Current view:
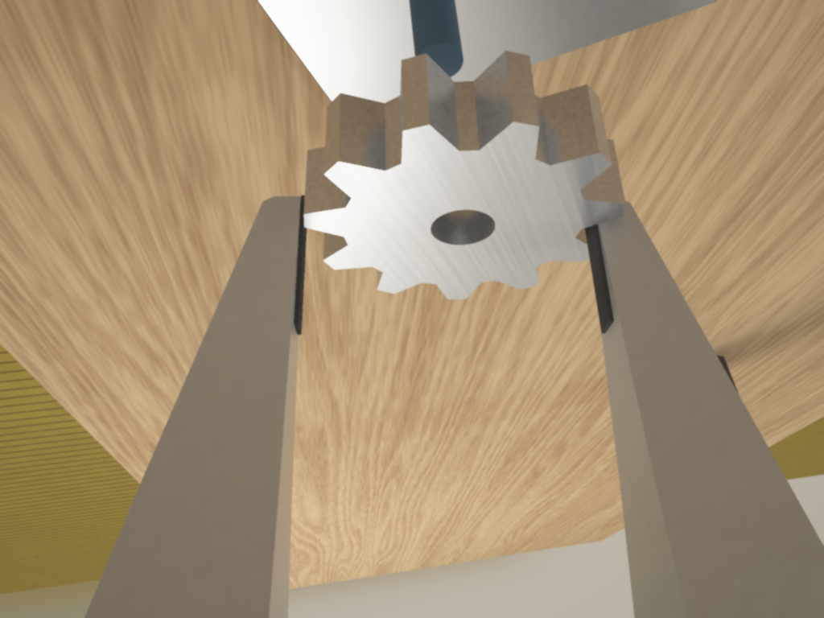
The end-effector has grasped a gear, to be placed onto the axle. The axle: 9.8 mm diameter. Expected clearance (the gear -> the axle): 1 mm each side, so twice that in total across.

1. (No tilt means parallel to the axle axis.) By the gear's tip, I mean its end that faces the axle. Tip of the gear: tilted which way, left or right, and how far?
3° to the right

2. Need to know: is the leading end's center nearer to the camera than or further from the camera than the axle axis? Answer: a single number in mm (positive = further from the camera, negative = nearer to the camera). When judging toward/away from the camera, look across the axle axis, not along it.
1.9
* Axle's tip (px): (439, 62)
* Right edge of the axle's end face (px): (463, 58)
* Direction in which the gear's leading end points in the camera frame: [-0.02, -0.90, 0.44]
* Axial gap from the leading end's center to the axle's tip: 25.0 mm
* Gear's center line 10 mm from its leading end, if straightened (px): (464, 209)
